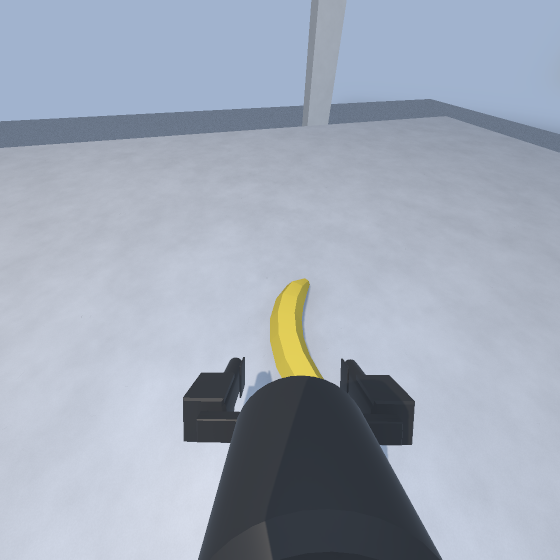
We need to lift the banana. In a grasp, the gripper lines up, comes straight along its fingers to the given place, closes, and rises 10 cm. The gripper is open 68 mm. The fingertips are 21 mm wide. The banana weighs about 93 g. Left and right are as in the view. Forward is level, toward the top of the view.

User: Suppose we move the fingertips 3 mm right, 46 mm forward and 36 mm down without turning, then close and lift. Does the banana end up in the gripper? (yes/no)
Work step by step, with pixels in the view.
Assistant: Open fingertips: (257, 334) and (326, 335)
Their height above the table: 21 mm
Way in: clear.
The fingers overlap it by 22 mm from their tips.
Width at the pads: 34 mm
Once gripped, the pads press on it about 20° from head-on.
Weight: about 93 g
Center of mass: (295, 338)
The pads can hold that.
Answer: yes
